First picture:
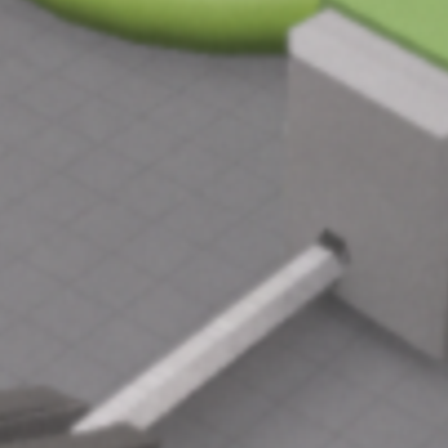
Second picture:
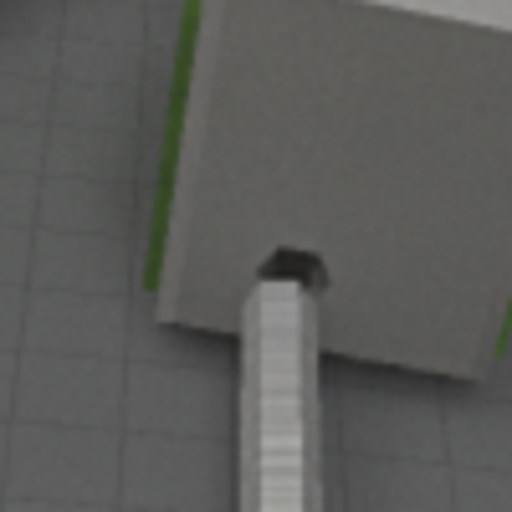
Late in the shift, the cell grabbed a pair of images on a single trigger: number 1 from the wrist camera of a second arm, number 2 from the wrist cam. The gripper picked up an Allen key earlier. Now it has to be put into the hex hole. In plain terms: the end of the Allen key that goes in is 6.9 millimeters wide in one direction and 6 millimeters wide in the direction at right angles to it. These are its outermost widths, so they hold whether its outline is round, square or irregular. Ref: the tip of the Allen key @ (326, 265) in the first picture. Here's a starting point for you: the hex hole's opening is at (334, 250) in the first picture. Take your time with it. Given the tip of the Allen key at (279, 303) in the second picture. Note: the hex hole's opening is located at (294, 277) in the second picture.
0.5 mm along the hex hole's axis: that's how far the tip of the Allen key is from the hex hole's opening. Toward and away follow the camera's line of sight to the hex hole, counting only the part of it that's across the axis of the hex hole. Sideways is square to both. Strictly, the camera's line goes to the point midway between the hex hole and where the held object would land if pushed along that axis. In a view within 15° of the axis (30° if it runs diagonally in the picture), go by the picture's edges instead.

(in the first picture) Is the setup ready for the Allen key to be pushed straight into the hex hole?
Not yet. Swing the Allen key's rear end 5 degrees up in the image and 4 degrees away from the camera, pivoting on its tip. Roll it 9 degrees clockwise, as seen from its rear end. Shift the Allen key 1.3 mm up in the image and 2.9 mm toward the camera. Then push it straight in.
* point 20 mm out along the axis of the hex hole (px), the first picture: (238, 308)
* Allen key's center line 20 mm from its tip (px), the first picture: (242, 330)
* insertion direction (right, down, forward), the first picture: [0.75, -0.38, 0.54]
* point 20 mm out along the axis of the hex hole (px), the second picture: (273, 409)
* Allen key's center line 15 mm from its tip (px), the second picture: (280, 404)
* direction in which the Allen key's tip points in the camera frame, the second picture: [0.00, -0.77, 0.64]
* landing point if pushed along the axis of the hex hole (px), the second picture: (279, 300)
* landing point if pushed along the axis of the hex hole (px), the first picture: (328, 263)
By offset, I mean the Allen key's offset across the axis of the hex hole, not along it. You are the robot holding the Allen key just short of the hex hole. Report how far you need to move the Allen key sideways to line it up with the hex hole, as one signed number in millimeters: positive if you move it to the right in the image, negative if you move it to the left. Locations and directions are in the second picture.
+1.0 mm
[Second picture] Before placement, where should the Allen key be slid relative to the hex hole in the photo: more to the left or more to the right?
It should be slid more to the right.
